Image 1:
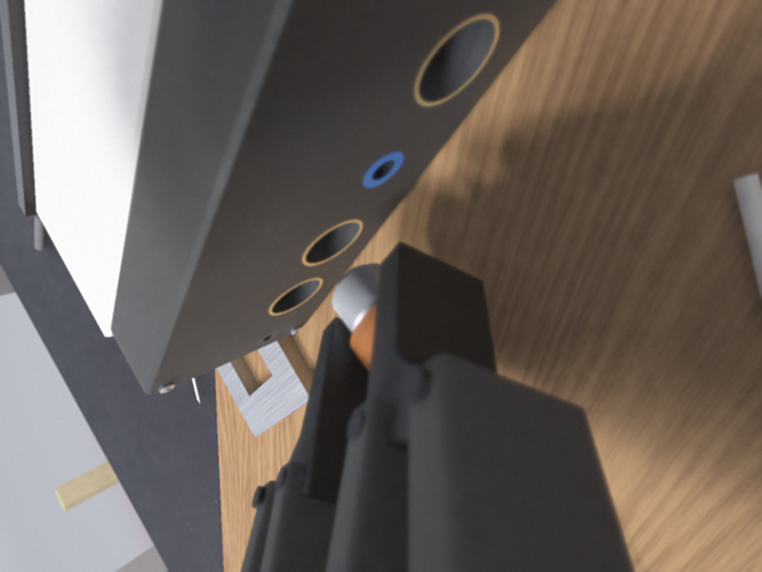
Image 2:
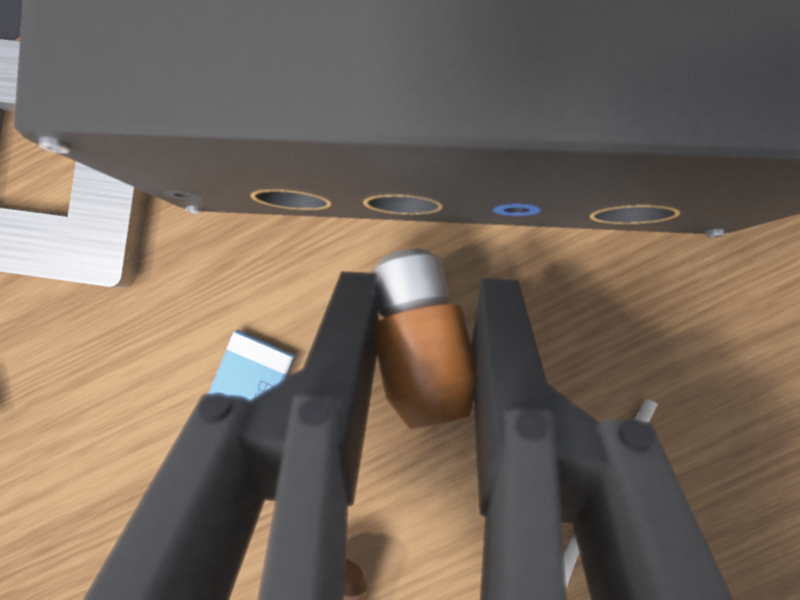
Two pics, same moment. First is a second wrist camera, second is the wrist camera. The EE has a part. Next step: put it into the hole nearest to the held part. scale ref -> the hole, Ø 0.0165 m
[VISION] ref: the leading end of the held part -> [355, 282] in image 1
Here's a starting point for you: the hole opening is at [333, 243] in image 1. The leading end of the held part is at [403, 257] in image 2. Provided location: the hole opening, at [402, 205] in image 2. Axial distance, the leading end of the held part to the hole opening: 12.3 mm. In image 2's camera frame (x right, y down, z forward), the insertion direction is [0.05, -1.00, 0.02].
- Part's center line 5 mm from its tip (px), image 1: [366, 295]
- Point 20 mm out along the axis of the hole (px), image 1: [377, 306]
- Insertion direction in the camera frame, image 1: [-0.57, -0.80, 0.20]
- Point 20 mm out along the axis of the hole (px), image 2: [398, 291]
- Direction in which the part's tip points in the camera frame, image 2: [-0.20, -0.96, 0.19]
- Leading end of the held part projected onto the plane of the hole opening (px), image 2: [406, 202]
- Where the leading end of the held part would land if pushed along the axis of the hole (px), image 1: [327, 243]
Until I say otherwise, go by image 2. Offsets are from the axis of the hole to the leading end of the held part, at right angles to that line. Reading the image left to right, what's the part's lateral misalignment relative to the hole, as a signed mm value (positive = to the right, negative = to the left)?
+0.9 mm
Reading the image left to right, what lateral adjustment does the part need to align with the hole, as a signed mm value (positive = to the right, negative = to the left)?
-0.9 mm
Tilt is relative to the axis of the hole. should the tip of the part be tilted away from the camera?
no
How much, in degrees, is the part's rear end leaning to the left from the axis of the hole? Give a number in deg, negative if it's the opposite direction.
-15
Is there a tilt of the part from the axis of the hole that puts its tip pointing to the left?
Yes
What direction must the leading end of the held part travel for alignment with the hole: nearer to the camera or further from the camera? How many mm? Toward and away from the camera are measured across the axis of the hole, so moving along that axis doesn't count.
Further, 2.5 mm
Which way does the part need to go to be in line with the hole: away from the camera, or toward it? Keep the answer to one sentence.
It needs to go away from the camera.
